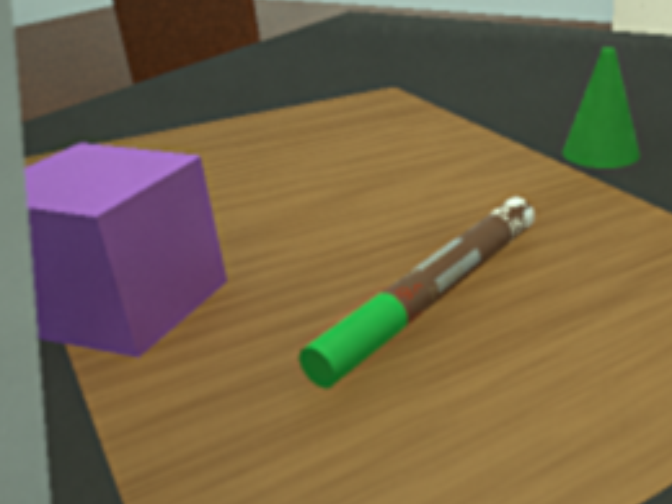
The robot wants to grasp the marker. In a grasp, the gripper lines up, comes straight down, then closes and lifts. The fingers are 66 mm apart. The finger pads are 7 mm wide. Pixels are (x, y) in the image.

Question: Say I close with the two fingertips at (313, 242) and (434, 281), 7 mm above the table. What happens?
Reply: A finger hits the marker on the way in.
